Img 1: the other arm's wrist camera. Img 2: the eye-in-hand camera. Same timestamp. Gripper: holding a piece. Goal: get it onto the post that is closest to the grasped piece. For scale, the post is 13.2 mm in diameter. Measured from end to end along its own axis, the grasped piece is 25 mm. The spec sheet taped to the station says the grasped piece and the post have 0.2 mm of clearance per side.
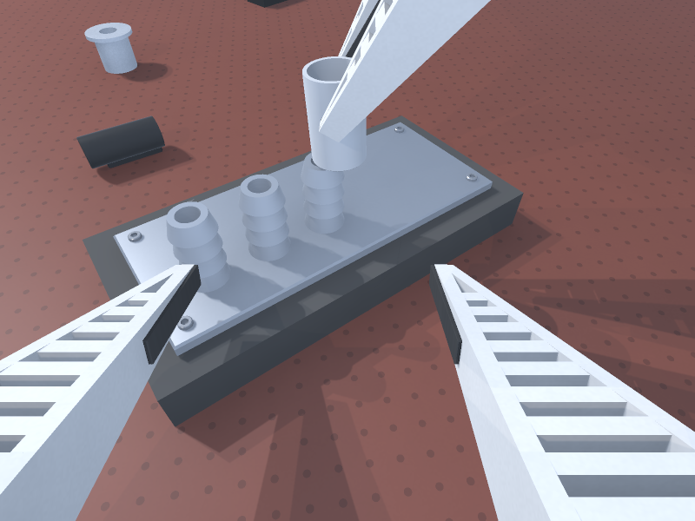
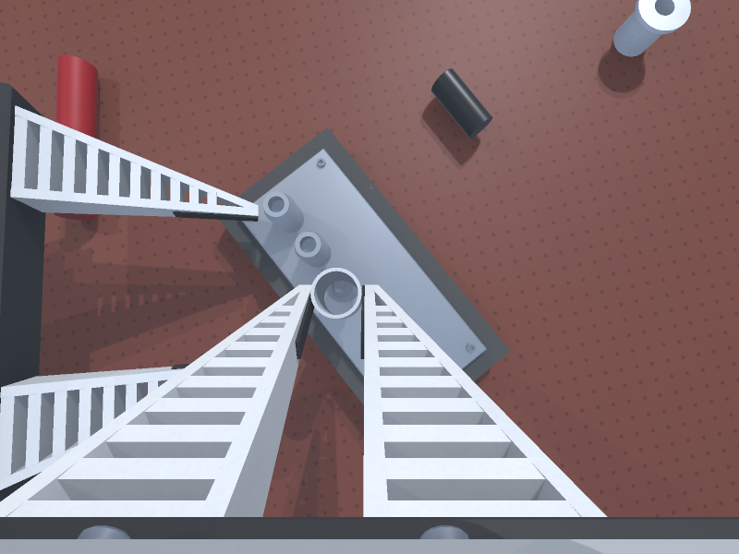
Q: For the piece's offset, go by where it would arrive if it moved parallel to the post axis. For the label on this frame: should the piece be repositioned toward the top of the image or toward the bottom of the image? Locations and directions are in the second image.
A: Top
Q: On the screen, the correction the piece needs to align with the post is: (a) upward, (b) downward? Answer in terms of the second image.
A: (a) upward
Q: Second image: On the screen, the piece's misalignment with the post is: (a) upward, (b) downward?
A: (b) downward
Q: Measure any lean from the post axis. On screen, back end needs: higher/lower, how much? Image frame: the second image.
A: Lower, 2.9°
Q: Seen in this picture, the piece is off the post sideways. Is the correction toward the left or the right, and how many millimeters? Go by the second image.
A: Toward the left, 0.8 mm
